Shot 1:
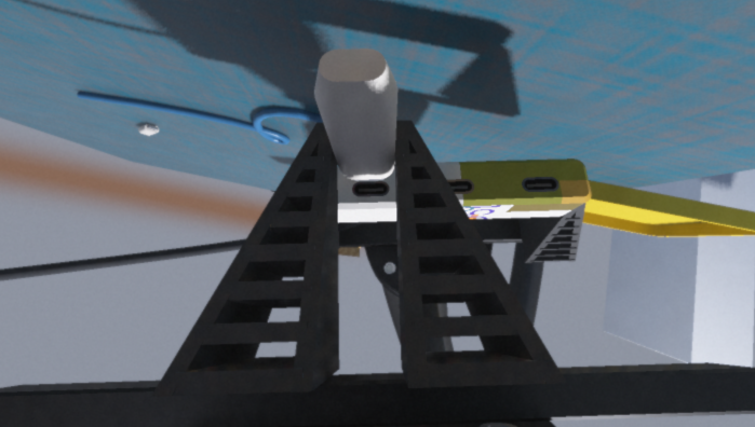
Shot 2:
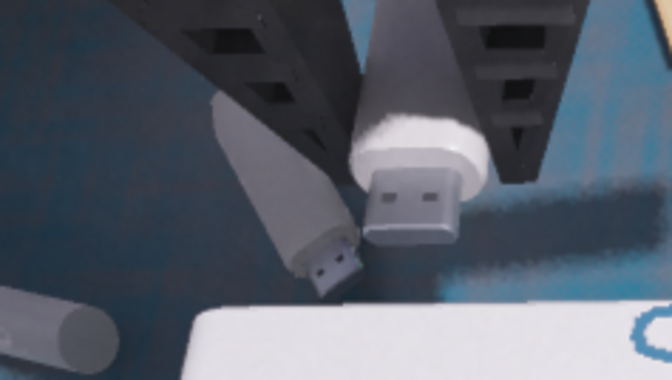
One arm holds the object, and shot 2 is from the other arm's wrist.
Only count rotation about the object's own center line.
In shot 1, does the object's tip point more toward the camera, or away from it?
Away

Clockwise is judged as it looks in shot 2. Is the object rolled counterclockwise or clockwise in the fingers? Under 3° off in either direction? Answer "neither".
neither

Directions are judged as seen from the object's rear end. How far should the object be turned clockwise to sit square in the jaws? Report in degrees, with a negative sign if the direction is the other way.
0
